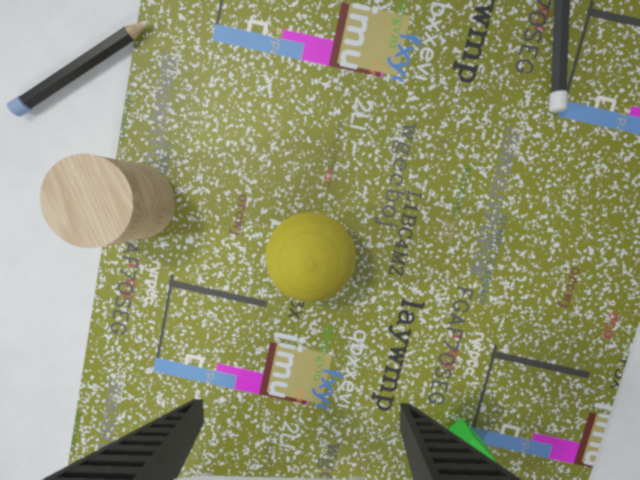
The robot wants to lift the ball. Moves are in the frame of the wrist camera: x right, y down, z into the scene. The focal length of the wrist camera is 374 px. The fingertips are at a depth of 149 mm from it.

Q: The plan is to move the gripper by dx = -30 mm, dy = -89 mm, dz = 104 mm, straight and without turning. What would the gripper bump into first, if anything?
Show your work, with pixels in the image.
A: Path of the gripper's tip: [301, 413] to [263, 210]
Height above the table: 106 mm to -6 mm
After 79 mm, a finger hits the ball at [346, 265].
Answer: The ball
